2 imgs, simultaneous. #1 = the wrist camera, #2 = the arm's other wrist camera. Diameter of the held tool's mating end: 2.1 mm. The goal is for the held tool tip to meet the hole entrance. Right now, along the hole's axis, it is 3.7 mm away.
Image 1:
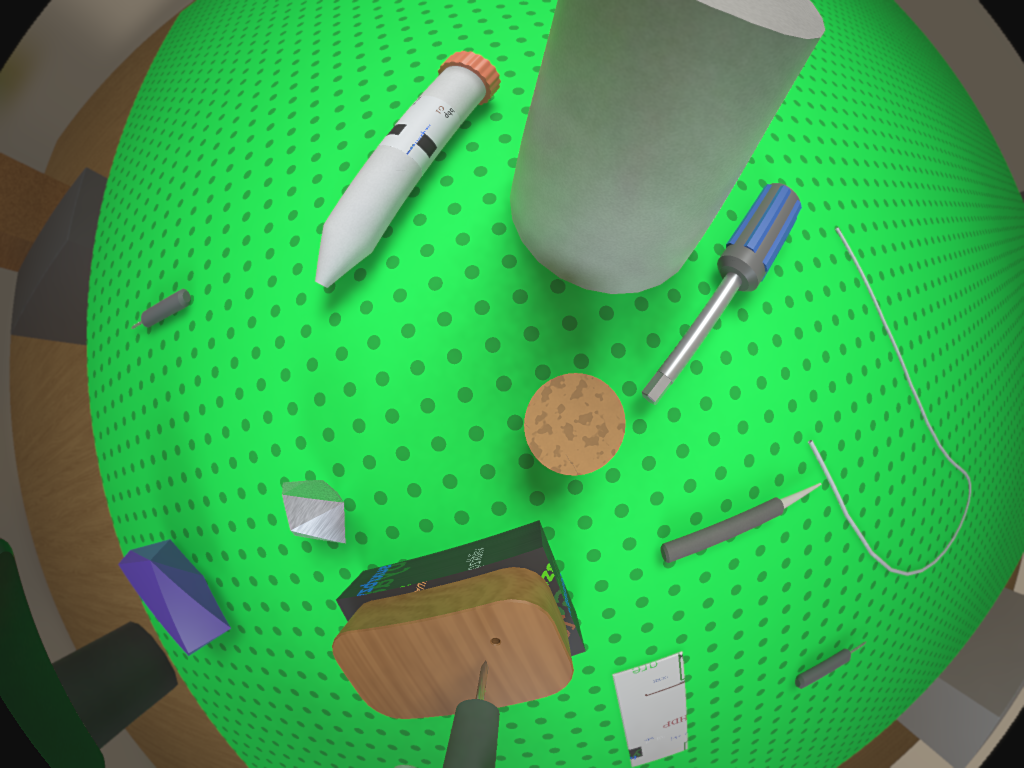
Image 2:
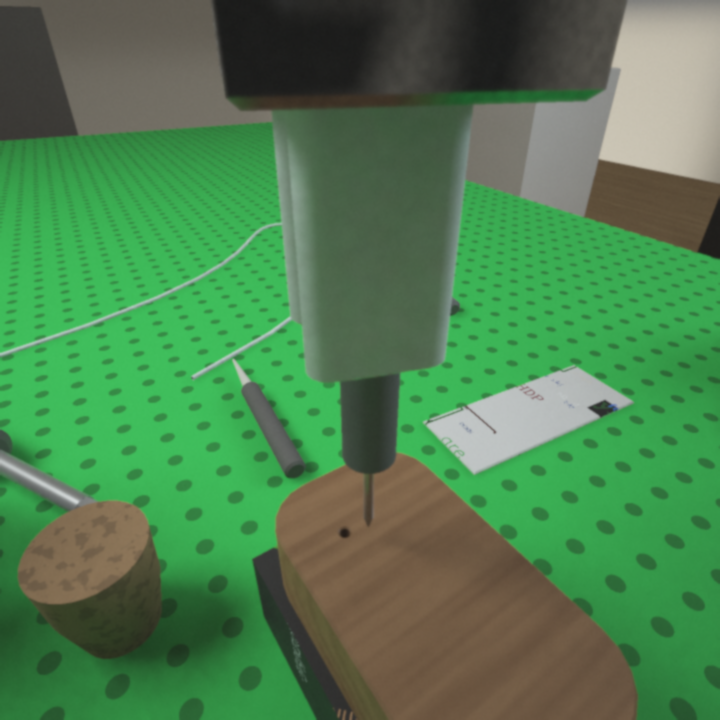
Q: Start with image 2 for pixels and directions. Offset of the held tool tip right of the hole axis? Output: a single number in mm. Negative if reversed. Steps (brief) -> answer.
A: Tip at x=368, y=526, hole at x=344, y=532
Gap along the axis ≈ 3.7 mm
Pushed straight in, it lands at x=368, y=537
Its miss has a component of 23.3 px right
Scale that way ≈ 4.59 px/mm
Offset = 23.3 / 4.59 = 5.1 mm
Answer: 5.1

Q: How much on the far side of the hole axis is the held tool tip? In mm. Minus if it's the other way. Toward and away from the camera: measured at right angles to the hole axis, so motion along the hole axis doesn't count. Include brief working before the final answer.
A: Image 2: tip at x=368, y=526, hole at x=344, y=532
Image 1: tip at x=485, y=660, hole at x=495, y=641
Let g be the gap along the axis, d the offset away from image 2's camera, and s the offset to the right in image 2
s ≈ 5.1 mm
In image 2 it looks 0.9 mm out along the axis: 0.6 g + 0.8 d - 0.03 s = 0.9
In image 1 it looks -2.1 mm across the axis (right is positive): 0.99 d - 0.11 s = -2.1
Solving: g = 3.8 mm, d = -1.6 mm
Answer: -1.6

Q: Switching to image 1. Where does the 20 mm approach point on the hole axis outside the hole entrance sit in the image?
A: x=489, y=687

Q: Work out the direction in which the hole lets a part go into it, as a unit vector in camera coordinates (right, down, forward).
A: [0.02, 0.03, 1.00]

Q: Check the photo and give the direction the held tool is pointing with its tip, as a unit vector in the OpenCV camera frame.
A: [0.02, 0.03, 1.00]

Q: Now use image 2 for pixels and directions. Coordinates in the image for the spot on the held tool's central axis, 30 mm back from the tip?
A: x=369, y=417

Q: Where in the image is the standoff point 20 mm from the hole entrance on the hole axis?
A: x=342, y=466

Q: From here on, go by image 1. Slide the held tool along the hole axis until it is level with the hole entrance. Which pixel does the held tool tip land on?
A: x=486, y=653
